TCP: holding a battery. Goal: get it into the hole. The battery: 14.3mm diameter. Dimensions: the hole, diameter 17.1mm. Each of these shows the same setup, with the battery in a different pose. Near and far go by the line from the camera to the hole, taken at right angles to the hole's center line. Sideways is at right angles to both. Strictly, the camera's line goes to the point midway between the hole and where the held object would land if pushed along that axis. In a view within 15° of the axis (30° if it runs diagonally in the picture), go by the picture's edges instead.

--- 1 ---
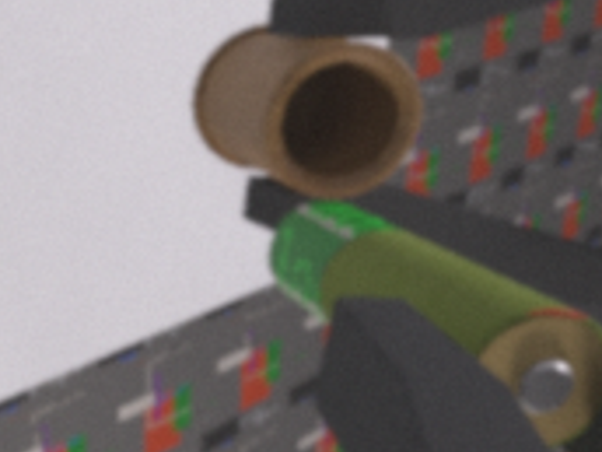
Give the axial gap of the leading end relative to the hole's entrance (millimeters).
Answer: 12 mm

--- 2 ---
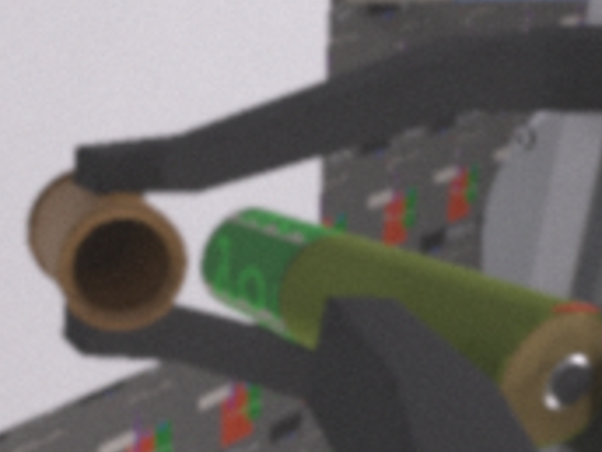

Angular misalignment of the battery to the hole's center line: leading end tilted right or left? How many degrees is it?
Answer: left, 16 deg

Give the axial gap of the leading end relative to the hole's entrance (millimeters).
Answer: 31 mm
